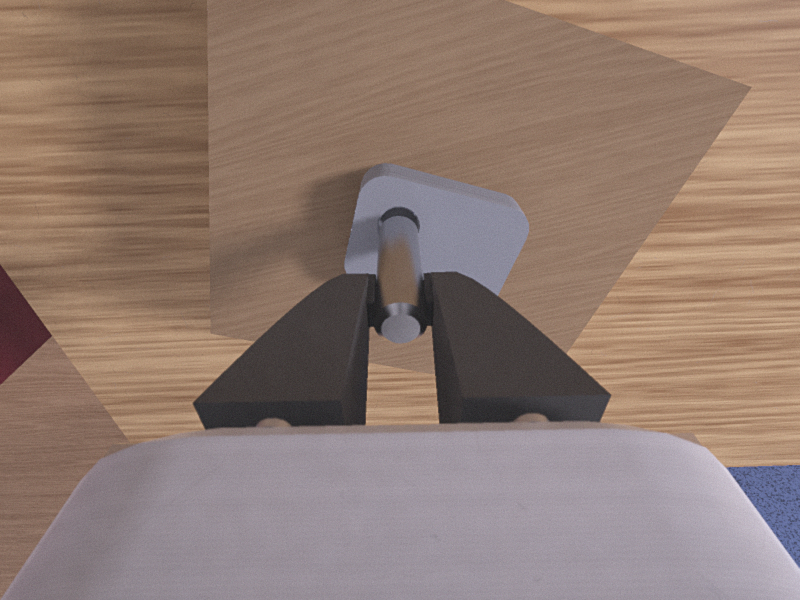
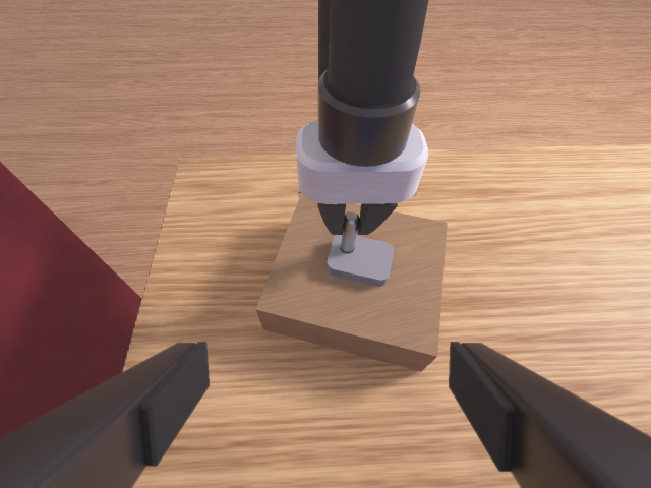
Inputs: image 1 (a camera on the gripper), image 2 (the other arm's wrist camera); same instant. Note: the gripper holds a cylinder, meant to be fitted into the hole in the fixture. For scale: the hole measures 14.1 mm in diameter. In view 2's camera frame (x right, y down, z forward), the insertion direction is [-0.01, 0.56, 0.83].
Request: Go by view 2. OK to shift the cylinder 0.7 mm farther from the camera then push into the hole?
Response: Yes. It's already straight, so go ahead.
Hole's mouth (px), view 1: (398, 226)
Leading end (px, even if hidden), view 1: (398, 231)
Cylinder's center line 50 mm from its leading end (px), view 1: (400, 325)
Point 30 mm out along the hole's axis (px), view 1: (399, 271)
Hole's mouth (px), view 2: (347, 247)
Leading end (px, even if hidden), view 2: (347, 246)
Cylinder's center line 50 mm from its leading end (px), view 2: (351, 217)
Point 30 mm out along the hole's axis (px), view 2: (349, 230)
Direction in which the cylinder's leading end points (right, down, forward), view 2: [-0.01, 0.53, 0.85]
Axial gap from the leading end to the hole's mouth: 2.3 mm
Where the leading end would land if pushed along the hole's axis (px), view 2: (347, 248)
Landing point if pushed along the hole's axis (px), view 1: (398, 228)
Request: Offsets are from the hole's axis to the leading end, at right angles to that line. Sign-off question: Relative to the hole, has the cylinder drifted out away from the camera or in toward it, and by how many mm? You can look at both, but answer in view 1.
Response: Out away from the camera, 0.7 mm
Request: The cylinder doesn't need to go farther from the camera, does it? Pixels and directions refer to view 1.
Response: No, it doesn't.
